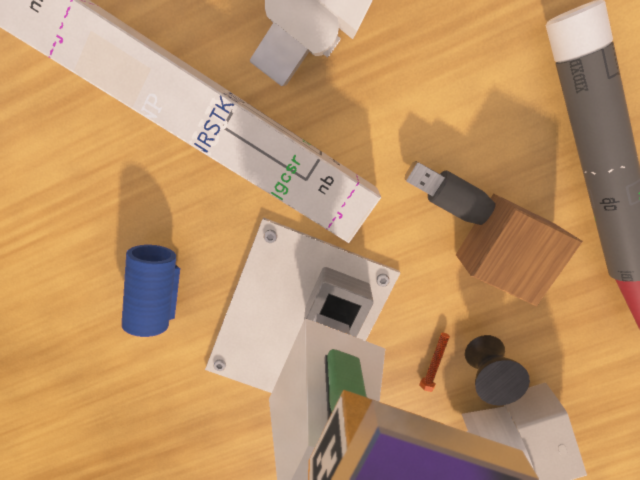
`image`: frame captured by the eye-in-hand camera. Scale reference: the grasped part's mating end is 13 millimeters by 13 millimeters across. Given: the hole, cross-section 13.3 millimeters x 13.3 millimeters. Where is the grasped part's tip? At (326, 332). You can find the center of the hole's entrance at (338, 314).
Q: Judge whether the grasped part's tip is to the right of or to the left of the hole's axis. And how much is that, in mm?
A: Left, 4.7 mm
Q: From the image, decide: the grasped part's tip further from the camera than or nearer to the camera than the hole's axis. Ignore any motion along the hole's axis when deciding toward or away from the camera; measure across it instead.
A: Further
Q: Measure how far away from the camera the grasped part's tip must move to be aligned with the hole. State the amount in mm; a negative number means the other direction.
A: -2.8
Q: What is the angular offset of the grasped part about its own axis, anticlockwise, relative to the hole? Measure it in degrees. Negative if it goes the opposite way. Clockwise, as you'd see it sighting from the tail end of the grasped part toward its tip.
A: 0
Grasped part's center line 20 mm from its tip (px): (325, 363)
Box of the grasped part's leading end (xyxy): [304, 313, 347, 351]
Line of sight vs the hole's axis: 29°
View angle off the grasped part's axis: 29°
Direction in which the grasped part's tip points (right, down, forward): [0.02, -0.31, 0.95]
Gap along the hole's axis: 9.2 mm
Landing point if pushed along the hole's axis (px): (326, 320)
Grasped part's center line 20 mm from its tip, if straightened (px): (325, 364)
